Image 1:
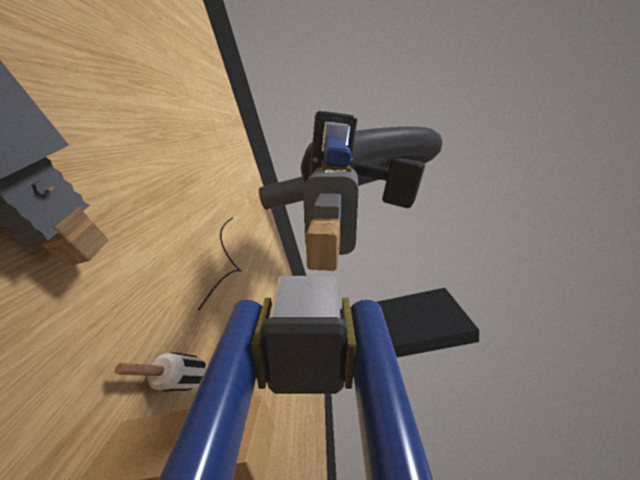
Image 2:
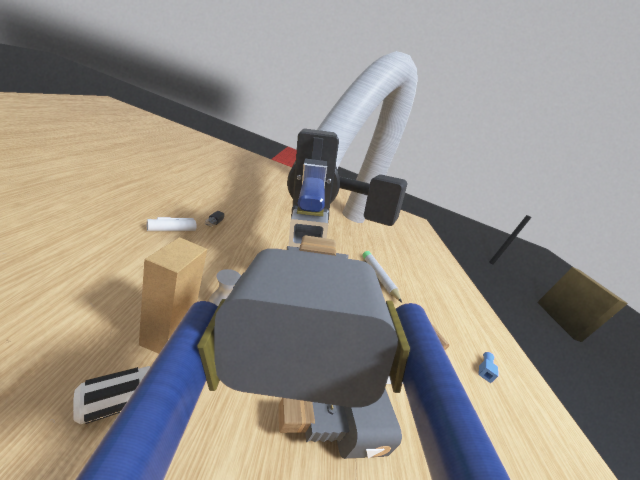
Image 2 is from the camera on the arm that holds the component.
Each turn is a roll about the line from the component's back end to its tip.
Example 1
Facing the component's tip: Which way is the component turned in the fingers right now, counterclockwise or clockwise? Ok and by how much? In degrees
Counterclockwise, 7°
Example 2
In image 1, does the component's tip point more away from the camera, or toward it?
Toward
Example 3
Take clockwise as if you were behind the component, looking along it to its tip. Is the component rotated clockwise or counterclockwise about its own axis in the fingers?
Clockwise
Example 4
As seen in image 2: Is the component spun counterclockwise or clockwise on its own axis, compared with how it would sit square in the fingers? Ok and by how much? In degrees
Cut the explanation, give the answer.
Clockwise, 7°
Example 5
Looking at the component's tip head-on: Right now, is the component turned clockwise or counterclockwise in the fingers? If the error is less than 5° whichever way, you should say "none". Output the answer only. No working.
Counterclockwise
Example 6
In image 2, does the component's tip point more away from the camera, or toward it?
Away
